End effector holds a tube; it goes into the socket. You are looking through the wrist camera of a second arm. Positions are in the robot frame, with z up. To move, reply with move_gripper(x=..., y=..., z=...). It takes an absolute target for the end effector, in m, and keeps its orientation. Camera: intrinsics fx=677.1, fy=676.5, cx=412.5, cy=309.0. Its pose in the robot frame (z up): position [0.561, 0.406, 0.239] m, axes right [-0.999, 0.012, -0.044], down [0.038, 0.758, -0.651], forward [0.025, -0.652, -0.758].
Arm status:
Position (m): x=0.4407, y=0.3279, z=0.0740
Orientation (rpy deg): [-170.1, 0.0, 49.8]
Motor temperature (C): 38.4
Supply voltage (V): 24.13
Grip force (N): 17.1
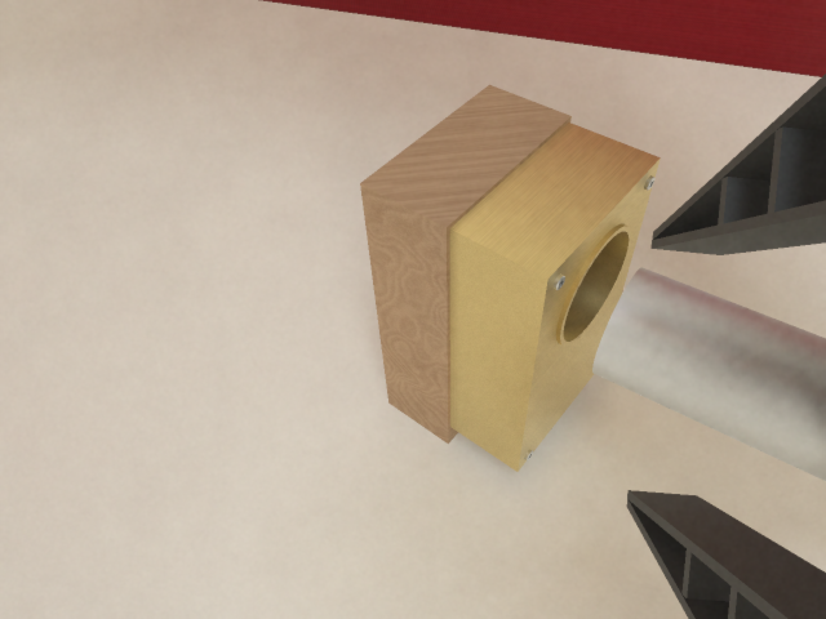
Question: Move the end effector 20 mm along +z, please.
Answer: move_gripper(x=0.4407, y=0.3279, z=0.0940)
